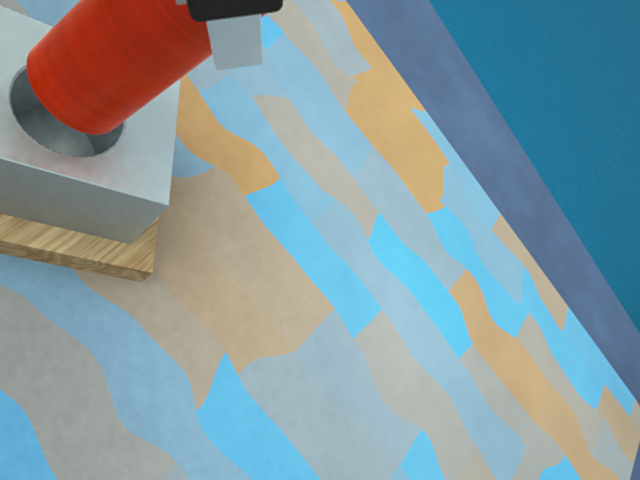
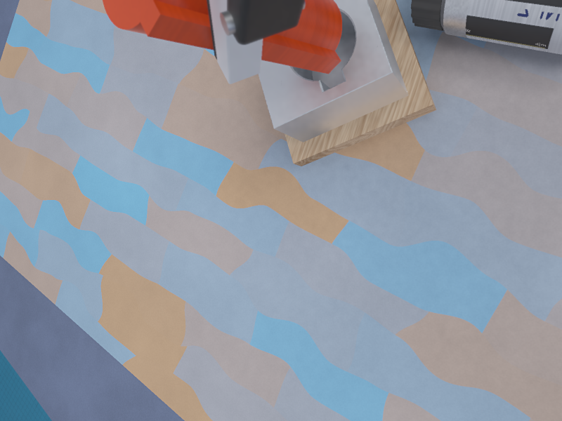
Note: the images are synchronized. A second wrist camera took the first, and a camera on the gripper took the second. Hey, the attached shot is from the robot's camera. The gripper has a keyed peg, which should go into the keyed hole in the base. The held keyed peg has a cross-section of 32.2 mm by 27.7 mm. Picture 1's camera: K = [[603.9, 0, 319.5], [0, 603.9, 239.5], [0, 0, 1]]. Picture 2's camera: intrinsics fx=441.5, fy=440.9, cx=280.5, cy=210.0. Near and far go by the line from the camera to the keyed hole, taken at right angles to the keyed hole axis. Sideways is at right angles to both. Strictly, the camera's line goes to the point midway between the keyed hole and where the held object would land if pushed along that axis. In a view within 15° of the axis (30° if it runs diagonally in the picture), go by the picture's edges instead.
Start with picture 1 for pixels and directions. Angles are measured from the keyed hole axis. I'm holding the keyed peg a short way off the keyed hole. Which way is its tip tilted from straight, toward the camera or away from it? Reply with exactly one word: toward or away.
toward
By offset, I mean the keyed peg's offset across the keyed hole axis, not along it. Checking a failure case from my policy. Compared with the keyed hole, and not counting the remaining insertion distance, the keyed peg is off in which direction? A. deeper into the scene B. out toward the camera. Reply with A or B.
B
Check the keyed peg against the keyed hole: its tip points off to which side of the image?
Left
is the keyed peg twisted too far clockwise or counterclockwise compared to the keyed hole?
counterclockwise
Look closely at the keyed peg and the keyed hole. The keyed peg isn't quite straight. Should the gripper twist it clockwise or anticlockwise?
clockwise
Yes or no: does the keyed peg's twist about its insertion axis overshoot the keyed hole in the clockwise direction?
No
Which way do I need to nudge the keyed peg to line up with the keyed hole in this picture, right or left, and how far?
Right, 0.9 mm
